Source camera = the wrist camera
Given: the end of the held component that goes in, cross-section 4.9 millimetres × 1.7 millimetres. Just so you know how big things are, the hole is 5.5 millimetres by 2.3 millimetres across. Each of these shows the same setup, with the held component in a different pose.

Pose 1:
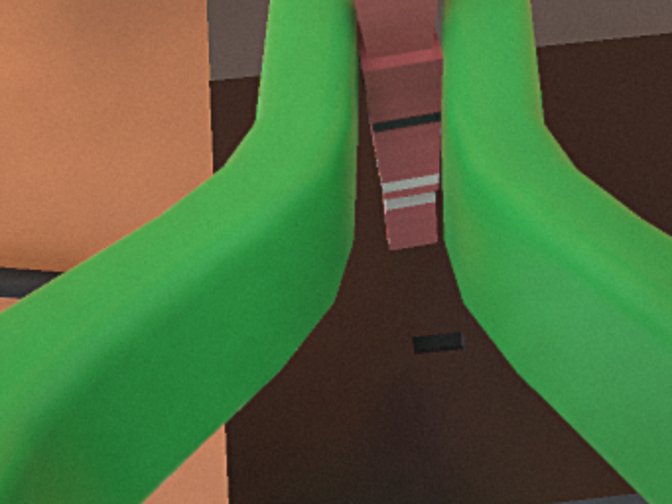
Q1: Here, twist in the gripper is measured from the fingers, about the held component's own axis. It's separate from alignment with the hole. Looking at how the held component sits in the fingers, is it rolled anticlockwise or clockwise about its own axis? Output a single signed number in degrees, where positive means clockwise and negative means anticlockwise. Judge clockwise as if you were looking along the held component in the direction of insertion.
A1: -11
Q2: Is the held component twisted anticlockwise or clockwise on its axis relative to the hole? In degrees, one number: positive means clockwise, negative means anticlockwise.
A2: -3
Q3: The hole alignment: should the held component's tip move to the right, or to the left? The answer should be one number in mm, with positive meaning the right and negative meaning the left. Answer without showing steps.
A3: 3
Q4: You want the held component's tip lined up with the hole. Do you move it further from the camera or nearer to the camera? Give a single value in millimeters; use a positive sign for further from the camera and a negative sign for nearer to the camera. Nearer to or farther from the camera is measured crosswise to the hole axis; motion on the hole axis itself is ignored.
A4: -3

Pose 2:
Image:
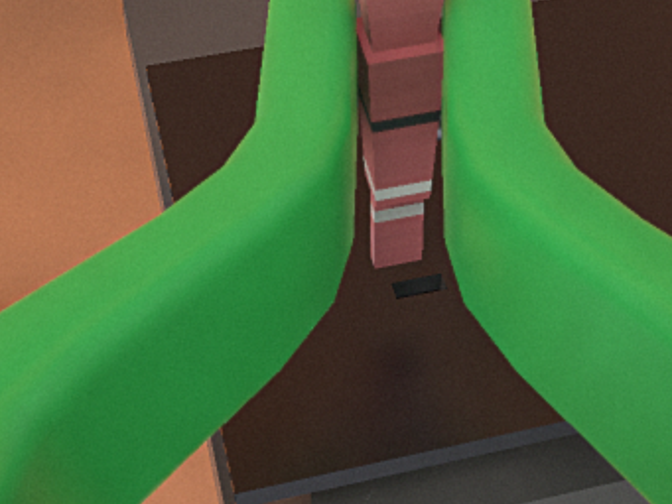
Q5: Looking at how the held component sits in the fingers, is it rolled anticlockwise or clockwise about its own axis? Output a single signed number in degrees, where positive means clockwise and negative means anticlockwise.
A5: -15
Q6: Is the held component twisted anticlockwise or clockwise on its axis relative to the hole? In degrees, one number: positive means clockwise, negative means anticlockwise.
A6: 1
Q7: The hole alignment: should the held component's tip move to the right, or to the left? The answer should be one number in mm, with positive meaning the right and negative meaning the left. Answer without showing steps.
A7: 2
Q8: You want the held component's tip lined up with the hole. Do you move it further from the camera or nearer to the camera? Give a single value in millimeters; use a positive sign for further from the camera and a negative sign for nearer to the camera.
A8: 3

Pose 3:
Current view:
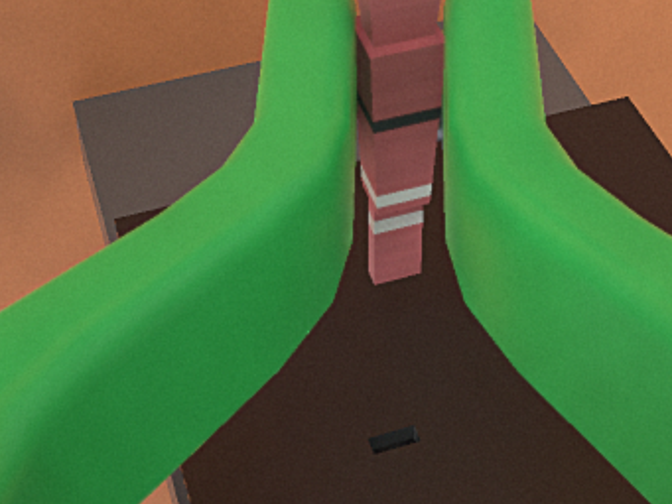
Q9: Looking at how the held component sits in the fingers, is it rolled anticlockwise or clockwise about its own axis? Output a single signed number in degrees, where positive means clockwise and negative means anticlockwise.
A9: -20
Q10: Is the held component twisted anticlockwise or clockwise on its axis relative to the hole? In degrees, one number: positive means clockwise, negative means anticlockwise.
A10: 0
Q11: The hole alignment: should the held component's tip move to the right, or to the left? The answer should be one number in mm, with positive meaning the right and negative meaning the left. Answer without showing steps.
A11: 0
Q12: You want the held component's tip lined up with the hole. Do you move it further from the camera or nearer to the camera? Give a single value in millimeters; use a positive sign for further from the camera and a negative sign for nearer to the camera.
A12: 0

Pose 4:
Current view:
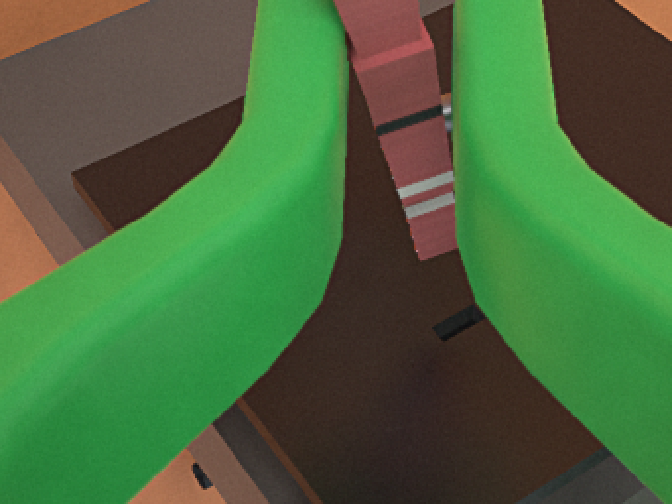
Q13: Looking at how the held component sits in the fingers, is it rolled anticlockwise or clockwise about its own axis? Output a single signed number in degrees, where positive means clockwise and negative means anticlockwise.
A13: -16
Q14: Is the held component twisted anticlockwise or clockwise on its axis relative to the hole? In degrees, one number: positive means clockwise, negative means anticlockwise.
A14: 20
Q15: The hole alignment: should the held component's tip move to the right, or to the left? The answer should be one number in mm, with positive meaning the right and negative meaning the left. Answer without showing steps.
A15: 2
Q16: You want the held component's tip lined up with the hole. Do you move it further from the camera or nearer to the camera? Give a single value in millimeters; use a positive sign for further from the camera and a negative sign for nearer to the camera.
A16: -2

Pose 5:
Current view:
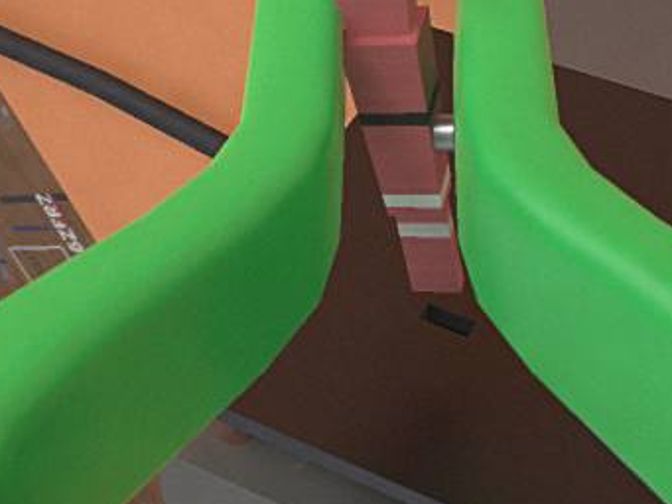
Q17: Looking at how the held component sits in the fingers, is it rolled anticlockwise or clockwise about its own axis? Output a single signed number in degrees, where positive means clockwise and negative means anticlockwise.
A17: 12
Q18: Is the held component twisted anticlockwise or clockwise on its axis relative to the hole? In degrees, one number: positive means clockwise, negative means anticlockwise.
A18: -15
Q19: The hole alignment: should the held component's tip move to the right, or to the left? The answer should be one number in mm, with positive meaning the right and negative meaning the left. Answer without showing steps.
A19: 1
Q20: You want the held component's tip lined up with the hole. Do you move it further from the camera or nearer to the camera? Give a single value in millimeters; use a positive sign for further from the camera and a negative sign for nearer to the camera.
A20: 4

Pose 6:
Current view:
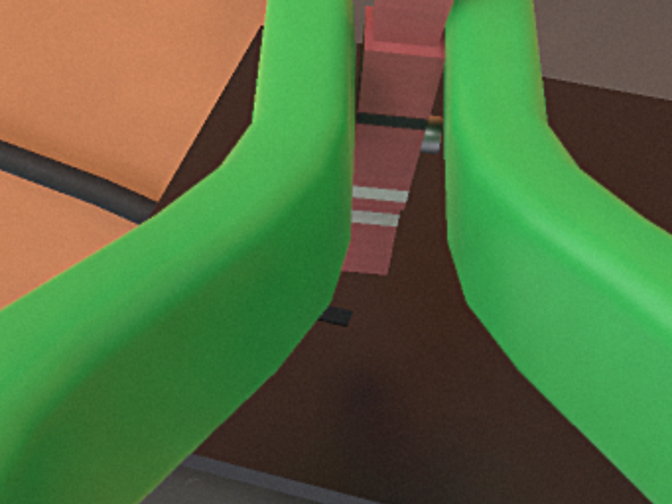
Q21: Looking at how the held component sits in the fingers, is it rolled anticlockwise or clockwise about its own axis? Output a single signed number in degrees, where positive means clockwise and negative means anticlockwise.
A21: 0
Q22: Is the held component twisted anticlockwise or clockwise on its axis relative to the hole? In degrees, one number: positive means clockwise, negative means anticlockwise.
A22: -16
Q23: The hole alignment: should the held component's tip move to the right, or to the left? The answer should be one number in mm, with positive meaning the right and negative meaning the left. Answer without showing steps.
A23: -4
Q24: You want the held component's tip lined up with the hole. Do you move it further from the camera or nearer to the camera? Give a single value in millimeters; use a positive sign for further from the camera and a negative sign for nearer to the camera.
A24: 1

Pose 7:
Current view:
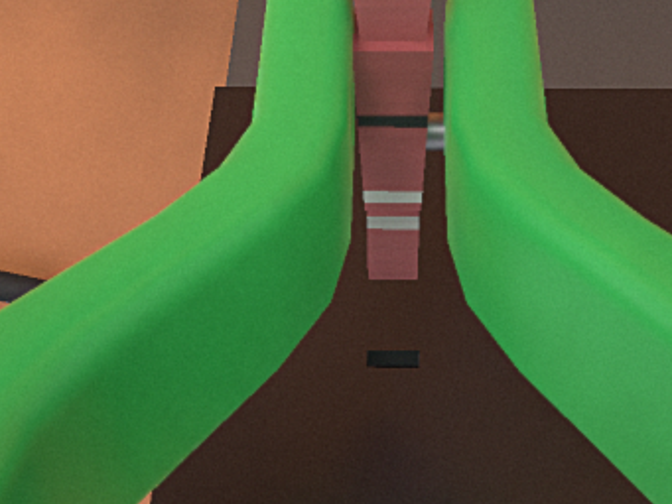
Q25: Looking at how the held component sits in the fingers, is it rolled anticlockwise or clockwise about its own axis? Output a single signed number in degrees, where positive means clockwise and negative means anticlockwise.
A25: 0
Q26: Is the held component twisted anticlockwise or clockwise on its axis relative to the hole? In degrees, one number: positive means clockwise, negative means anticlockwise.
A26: 0
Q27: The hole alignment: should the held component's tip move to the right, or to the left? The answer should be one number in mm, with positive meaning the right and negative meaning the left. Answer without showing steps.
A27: 0
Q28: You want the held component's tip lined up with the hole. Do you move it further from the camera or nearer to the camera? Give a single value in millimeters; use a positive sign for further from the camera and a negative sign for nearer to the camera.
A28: 0
